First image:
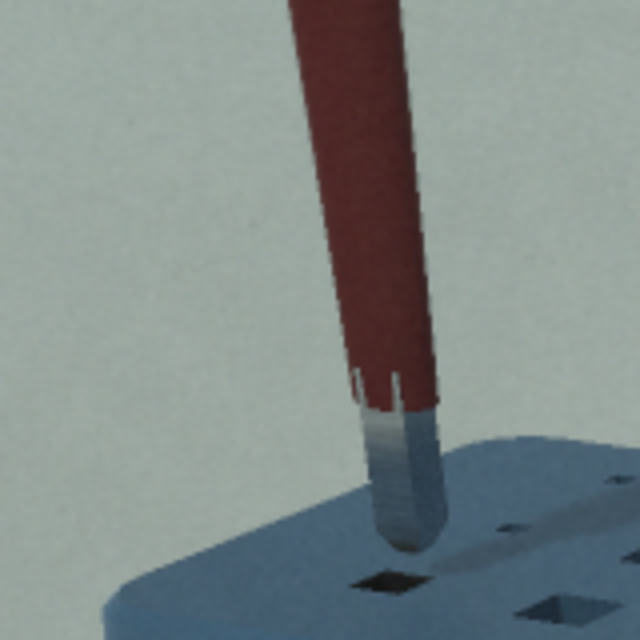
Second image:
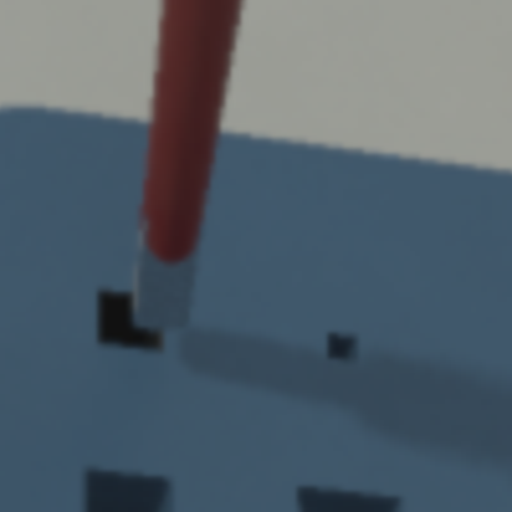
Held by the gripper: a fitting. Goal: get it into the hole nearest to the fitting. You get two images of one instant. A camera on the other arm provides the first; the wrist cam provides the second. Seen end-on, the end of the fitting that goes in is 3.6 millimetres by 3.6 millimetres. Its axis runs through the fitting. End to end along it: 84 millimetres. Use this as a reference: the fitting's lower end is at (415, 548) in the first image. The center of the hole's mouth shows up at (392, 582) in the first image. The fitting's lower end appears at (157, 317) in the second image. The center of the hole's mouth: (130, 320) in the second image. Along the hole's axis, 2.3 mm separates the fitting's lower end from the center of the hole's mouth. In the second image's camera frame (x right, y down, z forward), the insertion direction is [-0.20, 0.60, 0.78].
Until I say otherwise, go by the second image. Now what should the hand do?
Swing the fitting's back end 8 deg to the right and 3 deg further from the camera, pivoting on its tip. Move the fitting 2 mm to the left and 1 mm further from the camera. Then guide it straight in.
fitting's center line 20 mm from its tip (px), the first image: (381, 285)
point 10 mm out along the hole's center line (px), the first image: (386, 446)
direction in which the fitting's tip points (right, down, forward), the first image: [0.04, 0.93, 0.36]
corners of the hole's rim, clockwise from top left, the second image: (100, 290), (160, 298), (160, 349), (99, 342)
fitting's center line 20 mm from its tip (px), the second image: (182, 139)
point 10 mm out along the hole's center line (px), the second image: (162, 236)
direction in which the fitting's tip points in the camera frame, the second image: [-0.05, 0.61, 0.79]
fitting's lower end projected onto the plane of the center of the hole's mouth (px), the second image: (150, 336)
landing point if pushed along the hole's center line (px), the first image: (417, 579)
